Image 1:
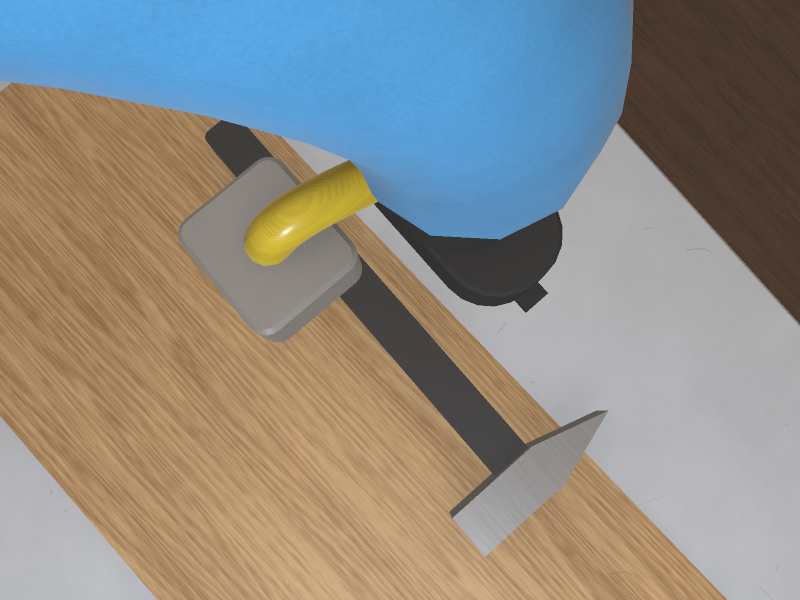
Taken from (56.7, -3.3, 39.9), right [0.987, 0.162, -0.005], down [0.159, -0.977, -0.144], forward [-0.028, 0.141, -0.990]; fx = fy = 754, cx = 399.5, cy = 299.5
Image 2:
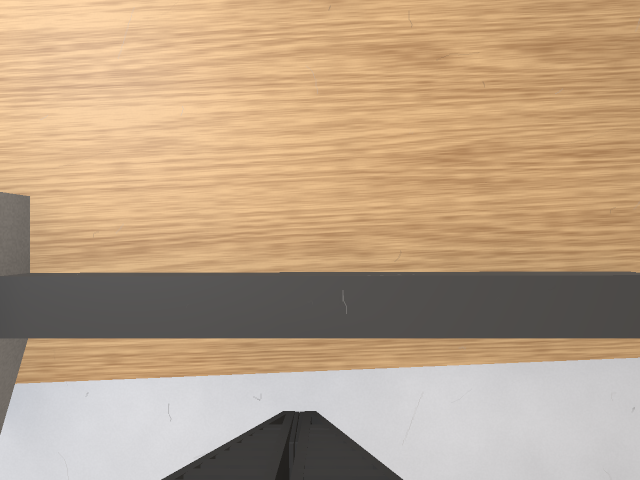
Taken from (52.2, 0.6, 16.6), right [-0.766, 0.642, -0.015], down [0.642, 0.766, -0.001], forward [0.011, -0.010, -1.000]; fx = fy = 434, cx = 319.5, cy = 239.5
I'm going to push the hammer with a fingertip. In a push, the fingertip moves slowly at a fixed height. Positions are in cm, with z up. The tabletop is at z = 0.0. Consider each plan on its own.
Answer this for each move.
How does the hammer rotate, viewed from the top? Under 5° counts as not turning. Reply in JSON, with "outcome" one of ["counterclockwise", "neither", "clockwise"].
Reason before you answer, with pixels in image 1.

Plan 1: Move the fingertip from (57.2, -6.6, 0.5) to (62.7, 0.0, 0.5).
Center of mass: (497, 454)
Path: (403, 476) to (527, 365)
Looking along the push, its line passes 2.3 cm left of the center of mass.
Pushing on the left turns it clockwise.
Answer: {"outcome": "clockwise"}

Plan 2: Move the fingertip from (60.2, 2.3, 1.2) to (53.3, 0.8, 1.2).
Center of mass: (497, 454)
Path: (487, 312) to (352, 319)
Looking along the push, its line passes 7.2 cm right of the center of mass.
Pushing on the right turns it counterclockwise.
Answer: {"outcome": "counterclockwise"}

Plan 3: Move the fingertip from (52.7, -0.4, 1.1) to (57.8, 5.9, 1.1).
Center of mass: (497, 454)
Path: (335, 341) to (452, 237)
Looking along the push, its line passes 9.8 cm left of the center of mass.
Pushing on the left turns it clockwise.
Answer: {"outcome": "clockwise"}

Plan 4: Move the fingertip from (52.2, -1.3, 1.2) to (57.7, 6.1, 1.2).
Center of mass: (497, 454)
Path: (323, 355) to (450, 234)
Looking along the push, its line passes 9.8 cm left of the center of mass.
Pushing on the left turns it clockwise.
Answer: {"outcome": "clockwise"}

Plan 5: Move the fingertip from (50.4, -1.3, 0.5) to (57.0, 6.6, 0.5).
Center of mass: (497, 454)
Path: (291, 351) to (439, 225)
Looking along the push, its line passes 10.9 cm left of the center of mass.
Pushing on the left turns it clockwise.
Answer: {"outcome": "clockwise"}

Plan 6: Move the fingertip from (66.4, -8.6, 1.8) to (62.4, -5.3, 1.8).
Center of mass: (497, 454)
Path: (582, 551) to (510, 468)
The line of the push goes through the center of mass.
That leaves almost no lever to turn it.
Answer: {"outcome": "neither"}

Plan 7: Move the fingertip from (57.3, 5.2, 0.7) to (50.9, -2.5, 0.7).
Center of mass: (497, 454)
Path: (440, 251) to (296, 375)
Looking along the push, its line passes 9.8 cm right of the center of mass.
Pushing on the right turns it counterclockwise.
Answer: {"outcome": "counterclockwise"}

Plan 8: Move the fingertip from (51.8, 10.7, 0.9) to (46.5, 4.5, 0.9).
Center of mass: (497, 454)
Path: (356, 135) to (237, 230)
Looking along the push, its line passes 17.6 cm right of the center of mass.
Pushing on the right turns it counterclockwise.
Answer: {"outcome": "counterclockwise"}
